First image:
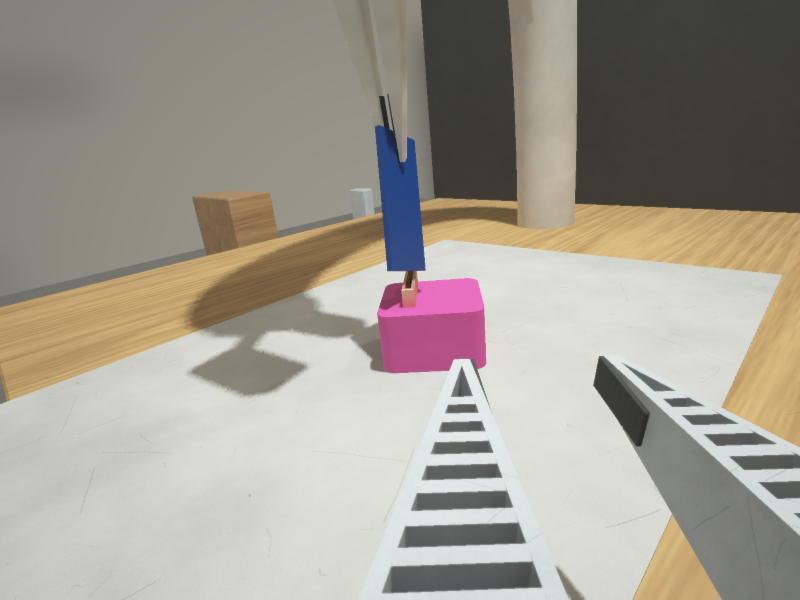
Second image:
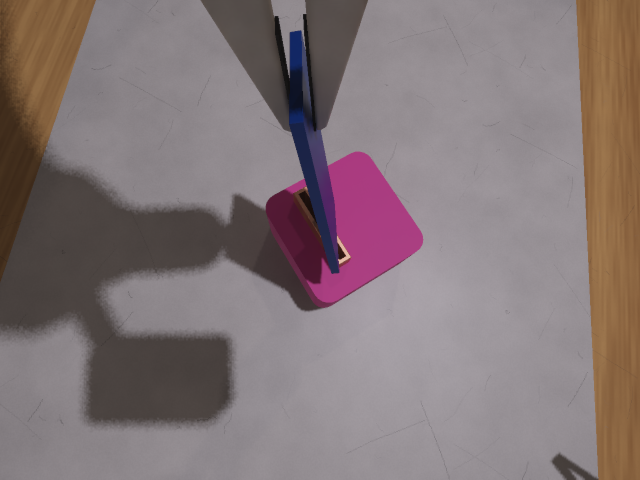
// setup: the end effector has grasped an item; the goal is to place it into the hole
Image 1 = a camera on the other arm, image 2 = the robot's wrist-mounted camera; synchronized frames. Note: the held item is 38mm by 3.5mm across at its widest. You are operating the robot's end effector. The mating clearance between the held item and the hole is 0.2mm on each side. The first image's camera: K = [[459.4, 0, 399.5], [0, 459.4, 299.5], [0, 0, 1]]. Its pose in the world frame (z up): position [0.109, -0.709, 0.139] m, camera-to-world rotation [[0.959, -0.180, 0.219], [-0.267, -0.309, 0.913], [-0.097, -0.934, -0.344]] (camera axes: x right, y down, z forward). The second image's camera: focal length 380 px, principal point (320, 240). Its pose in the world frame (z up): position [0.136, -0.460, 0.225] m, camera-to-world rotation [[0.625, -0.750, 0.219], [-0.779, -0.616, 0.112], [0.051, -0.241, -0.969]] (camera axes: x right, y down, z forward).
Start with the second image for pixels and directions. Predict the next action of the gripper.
Tilt the item's top 15° right and 13° toward the camera, pivoting on its lower end. Twist it 28° counterclockwise, as seen from its top. Move the item 6.5 mm left and 6.3 mm away from the camera. Then push it straight in.
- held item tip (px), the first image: (407, 270)
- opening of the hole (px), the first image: (409, 278)
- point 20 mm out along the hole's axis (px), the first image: (406, 248)
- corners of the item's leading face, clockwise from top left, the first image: (387, 271), (392, 270), (425, 270), (421, 271)
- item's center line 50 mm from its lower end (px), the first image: (400, 190)
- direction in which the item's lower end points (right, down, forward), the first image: [0.09, 1.00, 0.01]
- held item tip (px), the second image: (333, 236)
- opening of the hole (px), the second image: (322, 224)
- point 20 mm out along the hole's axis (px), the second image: (324, 211)
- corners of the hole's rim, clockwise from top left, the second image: (298, 194), (305, 190), (346, 256), (339, 260)
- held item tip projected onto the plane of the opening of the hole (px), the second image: (331, 240)
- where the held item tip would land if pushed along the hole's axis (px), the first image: (408, 283)
